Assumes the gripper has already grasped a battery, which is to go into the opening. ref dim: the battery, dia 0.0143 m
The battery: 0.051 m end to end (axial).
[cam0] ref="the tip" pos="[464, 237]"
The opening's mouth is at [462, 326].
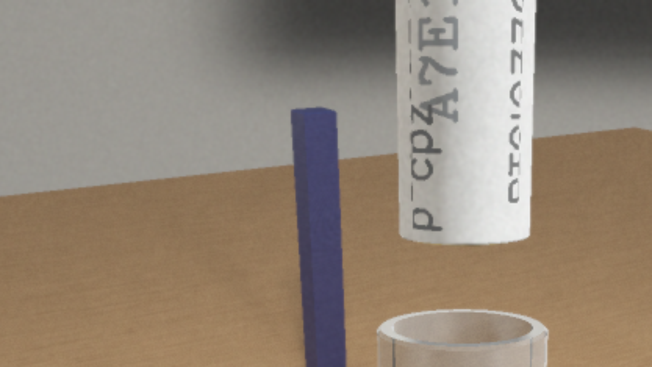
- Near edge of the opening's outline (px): [462, 343]
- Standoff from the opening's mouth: 0.99 cm
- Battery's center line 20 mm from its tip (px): [465, 42]
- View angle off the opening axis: 77°
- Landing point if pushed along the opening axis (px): [464, 325]
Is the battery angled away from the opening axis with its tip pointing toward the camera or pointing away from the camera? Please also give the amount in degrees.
0°
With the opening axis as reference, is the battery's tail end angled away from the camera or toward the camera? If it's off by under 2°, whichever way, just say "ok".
ok
